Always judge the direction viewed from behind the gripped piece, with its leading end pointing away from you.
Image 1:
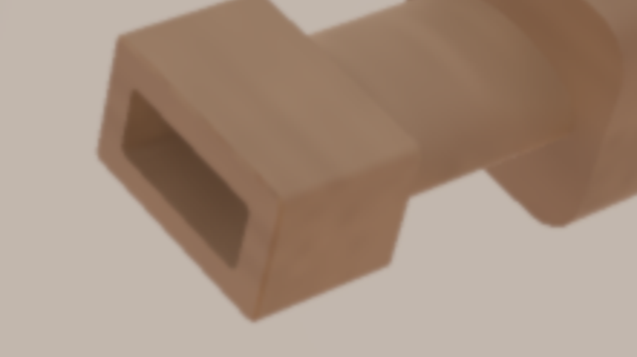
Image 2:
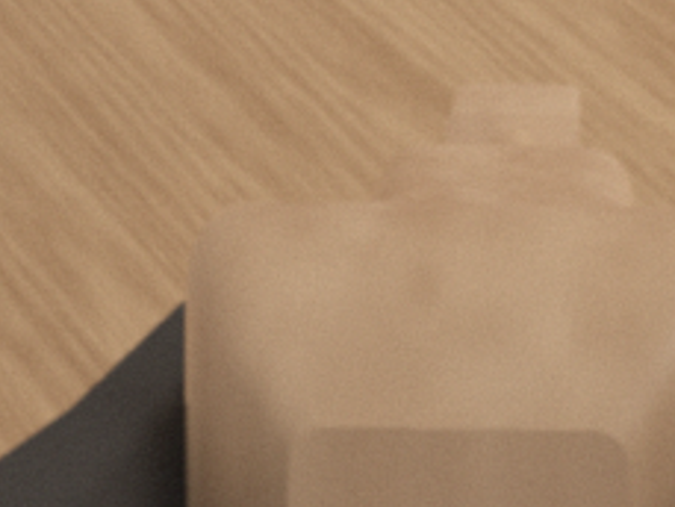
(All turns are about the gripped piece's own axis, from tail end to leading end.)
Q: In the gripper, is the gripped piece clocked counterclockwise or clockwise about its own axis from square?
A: clockwise
